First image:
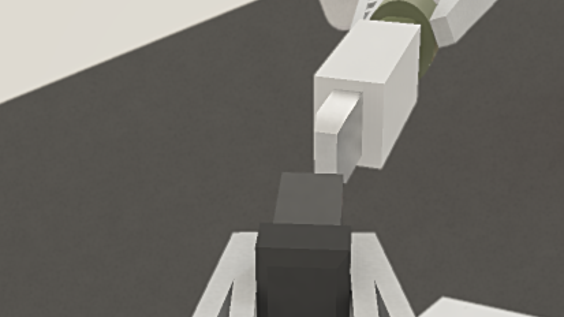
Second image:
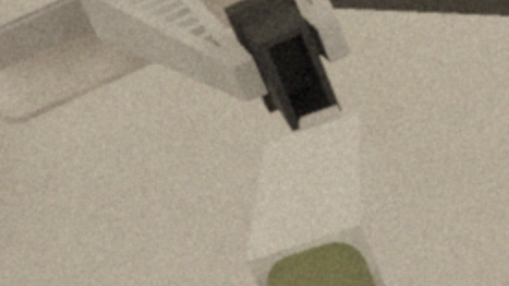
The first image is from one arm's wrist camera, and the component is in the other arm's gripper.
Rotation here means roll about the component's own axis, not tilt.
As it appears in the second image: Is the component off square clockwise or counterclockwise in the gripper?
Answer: Counterclockwise

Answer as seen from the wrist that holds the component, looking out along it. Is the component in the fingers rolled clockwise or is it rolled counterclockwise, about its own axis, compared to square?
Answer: Counterclockwise

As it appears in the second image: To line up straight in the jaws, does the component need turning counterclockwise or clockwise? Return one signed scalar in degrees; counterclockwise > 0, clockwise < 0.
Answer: -22

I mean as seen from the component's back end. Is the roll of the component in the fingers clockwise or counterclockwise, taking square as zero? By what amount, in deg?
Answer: Counterclockwise, 22 degrees
